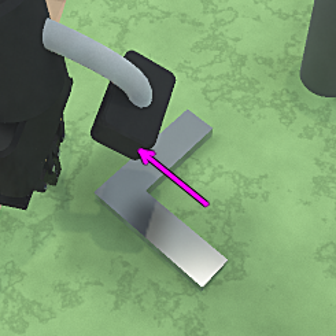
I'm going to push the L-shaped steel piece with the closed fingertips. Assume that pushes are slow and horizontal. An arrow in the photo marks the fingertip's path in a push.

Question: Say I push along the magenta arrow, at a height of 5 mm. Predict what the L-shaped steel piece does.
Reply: It slides, and turns counterclockwise by about 25° (seen from above).
